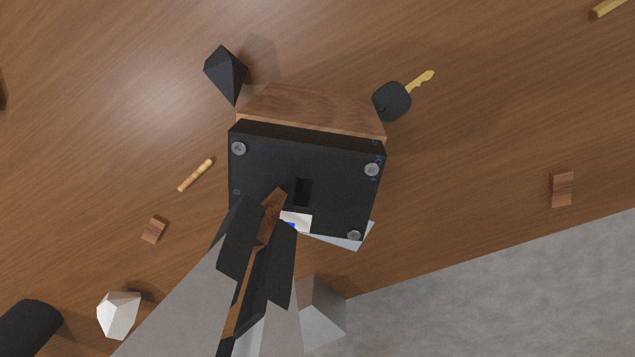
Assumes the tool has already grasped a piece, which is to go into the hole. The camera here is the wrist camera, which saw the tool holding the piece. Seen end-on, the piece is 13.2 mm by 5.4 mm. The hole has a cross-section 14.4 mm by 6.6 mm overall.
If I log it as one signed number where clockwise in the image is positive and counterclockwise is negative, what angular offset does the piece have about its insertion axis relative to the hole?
33°

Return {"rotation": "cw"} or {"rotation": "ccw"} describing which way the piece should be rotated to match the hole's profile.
{"rotation": "ccw"}

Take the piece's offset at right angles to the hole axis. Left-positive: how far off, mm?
11.2 mm

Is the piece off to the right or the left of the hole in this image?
The left

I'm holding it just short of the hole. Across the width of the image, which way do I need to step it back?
To the right.

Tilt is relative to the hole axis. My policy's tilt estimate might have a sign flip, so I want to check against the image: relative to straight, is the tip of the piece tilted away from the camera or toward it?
The tip is tilted toward the camera.

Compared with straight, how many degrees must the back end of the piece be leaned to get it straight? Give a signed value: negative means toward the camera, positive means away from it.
-5°

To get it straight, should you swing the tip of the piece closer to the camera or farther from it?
farther

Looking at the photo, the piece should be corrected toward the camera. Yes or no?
Yes

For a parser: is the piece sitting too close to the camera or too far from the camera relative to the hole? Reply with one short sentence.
It is too far from the camera.

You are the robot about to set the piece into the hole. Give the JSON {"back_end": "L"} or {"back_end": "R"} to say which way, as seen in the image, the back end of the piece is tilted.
{"back_end": "L"}
